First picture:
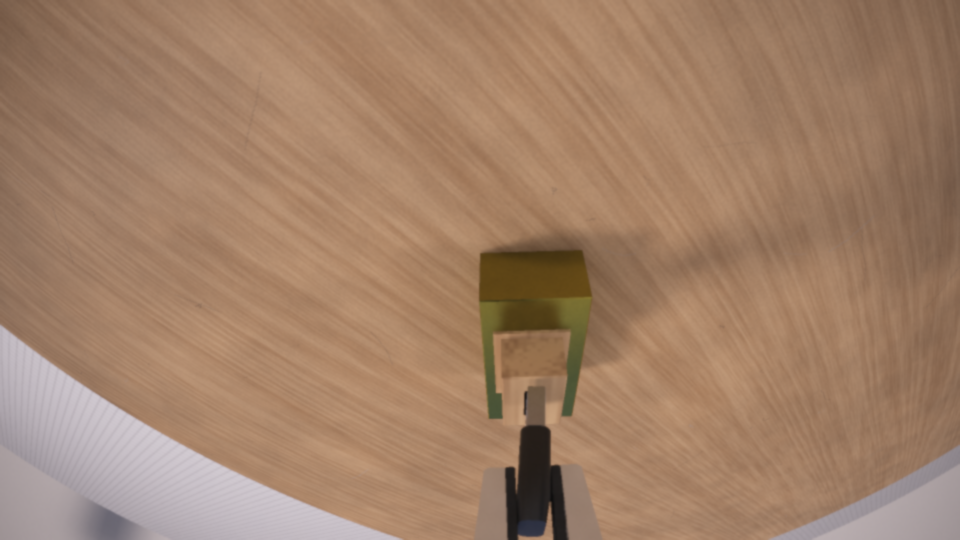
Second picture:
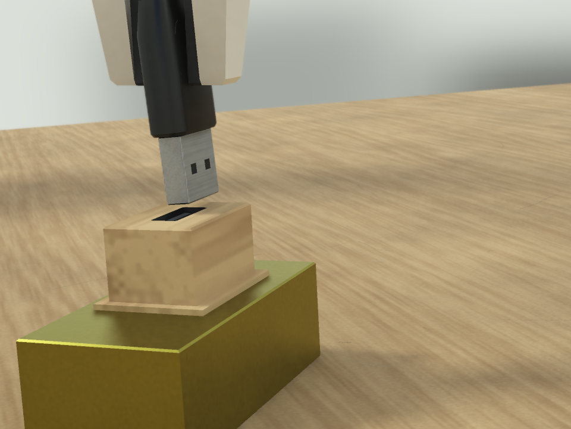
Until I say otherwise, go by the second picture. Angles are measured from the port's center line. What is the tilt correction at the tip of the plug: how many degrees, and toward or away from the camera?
2° away from the camera

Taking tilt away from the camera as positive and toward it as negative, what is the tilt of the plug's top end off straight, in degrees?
+2°

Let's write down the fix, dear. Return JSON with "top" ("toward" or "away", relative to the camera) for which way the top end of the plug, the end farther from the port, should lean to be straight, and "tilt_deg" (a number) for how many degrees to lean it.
{"top": "toward", "tilt_deg": 2}

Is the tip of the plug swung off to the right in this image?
Yes.

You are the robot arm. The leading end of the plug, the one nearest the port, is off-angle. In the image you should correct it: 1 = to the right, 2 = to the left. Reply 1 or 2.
2

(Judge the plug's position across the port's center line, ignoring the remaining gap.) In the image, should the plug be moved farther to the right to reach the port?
No

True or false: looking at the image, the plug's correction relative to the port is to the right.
False

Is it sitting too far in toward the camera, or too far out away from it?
Too far out away from it

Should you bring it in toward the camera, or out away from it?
In toward the camera
